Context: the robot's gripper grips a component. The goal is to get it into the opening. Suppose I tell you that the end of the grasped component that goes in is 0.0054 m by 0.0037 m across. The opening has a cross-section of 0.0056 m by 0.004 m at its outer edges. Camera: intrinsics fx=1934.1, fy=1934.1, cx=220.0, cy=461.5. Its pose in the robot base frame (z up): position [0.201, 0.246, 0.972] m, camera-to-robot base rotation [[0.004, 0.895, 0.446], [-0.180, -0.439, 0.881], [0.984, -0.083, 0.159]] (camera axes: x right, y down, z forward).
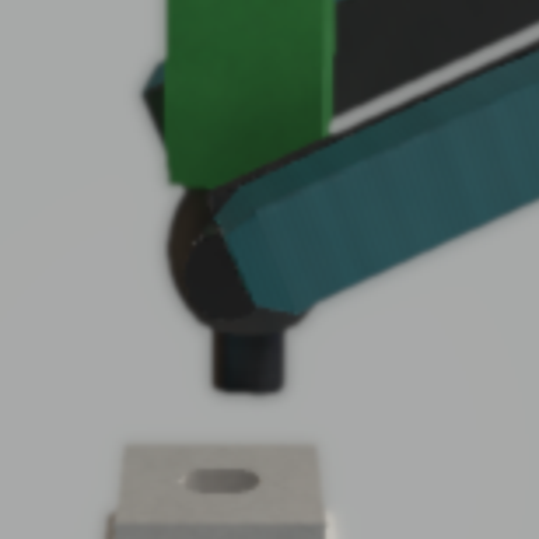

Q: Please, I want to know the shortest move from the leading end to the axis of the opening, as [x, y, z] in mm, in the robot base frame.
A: [0.0, 0.4, -1.9]
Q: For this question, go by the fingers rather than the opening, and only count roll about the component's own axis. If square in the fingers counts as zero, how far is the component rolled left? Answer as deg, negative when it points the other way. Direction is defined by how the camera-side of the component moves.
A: 22
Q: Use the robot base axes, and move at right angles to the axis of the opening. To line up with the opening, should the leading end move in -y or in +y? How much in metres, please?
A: +y, 0.0004 m
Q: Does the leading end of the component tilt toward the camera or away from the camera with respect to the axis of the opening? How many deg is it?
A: Toward, 6 deg
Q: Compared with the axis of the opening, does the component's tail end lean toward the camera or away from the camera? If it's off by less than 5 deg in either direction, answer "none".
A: Away
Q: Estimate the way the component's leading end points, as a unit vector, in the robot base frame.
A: [0.99, -0.12, -0.03]
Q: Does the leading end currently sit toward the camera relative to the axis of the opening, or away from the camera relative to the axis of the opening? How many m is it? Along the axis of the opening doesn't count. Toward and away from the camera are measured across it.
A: 0.0000 m
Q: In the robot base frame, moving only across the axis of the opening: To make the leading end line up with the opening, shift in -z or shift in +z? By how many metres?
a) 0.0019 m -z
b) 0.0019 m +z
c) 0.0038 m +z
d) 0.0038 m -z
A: a
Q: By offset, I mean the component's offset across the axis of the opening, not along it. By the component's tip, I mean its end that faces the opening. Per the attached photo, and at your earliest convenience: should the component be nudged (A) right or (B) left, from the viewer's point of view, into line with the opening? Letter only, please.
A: B
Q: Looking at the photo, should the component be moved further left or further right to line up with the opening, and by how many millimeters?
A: Further left, 1.9 mm
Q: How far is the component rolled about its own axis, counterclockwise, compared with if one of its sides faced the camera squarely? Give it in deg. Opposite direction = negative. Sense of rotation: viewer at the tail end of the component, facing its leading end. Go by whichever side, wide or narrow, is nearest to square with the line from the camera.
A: -7
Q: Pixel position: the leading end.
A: (248, 388)
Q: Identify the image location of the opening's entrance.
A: (220, 480)
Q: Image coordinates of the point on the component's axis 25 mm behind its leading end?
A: (251, 20)
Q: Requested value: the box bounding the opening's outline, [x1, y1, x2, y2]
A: [181, 468, 259, 493]
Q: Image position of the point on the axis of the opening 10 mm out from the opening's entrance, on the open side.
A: (220, 350)
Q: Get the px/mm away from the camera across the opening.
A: 6.3
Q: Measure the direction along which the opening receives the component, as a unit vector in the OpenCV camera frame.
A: [0.00, 0.90, 0.44]
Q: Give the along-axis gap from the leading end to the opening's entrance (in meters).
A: 0.0071 m
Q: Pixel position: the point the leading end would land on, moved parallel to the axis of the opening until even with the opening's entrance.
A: (247, 480)
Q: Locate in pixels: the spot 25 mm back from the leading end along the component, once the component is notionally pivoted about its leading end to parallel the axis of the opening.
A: (250, 27)
